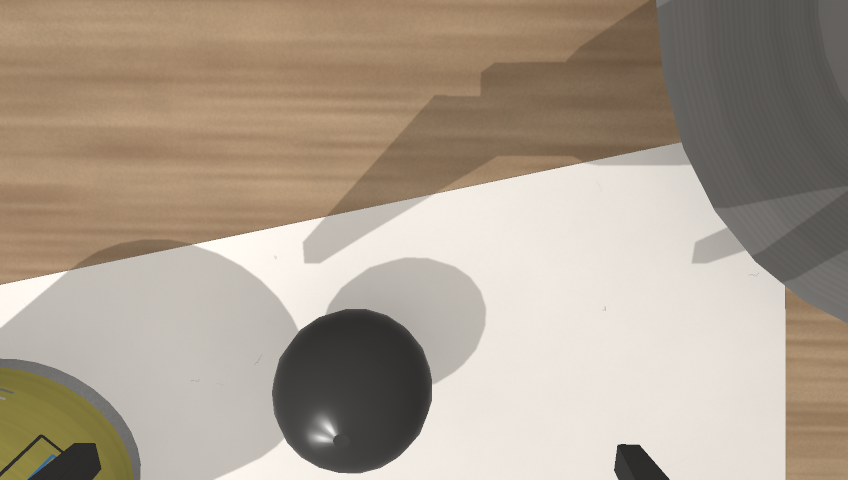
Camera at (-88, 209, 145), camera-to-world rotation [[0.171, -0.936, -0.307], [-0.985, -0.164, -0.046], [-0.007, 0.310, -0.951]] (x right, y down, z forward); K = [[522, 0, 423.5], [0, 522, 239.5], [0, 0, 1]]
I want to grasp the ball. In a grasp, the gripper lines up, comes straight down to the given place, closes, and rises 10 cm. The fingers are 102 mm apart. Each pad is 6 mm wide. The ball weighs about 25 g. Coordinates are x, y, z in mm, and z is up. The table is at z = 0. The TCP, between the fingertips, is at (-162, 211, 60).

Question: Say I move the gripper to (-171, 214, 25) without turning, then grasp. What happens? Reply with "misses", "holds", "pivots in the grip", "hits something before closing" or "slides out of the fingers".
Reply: holds

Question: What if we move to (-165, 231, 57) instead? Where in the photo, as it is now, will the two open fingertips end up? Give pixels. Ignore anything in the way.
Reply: (6, 441) and (506, 442)

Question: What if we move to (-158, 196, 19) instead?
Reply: (245, 345) and (620, 345)

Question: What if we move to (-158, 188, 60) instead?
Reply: (212, 453) and (731, 455)

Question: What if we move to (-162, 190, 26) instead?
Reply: (257, 374) and (646, 375)

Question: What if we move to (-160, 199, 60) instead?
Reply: (158, 455) and (676, 457)

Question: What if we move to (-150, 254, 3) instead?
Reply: (63, 262) and (413, 262)

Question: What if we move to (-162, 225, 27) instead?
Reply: (118, 357) and (516, 358)
